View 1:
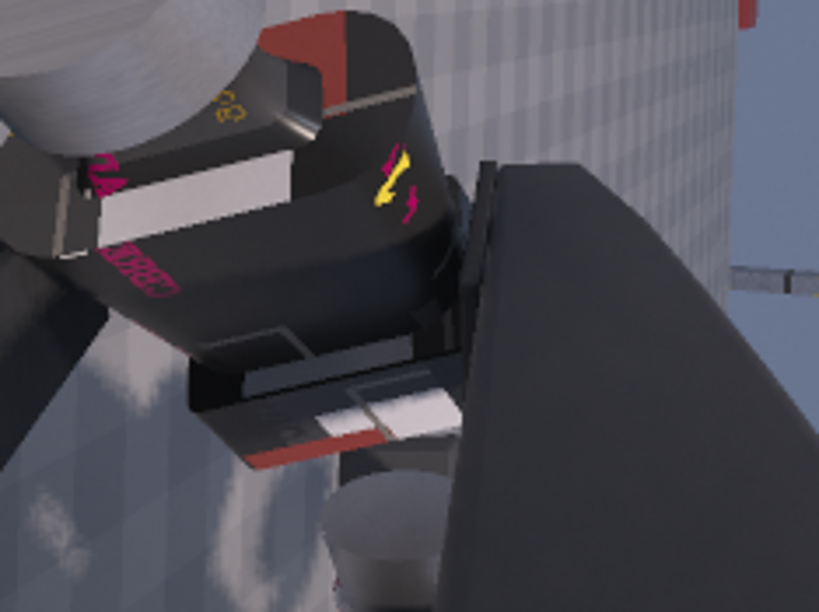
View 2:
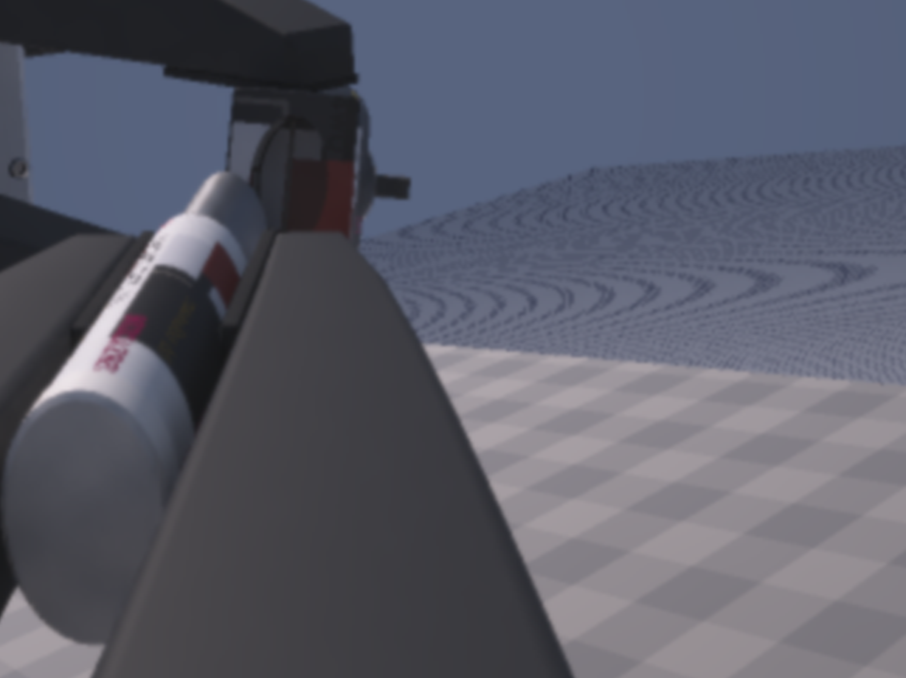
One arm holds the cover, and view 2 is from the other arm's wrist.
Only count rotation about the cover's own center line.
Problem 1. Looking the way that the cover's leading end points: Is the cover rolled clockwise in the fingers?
No
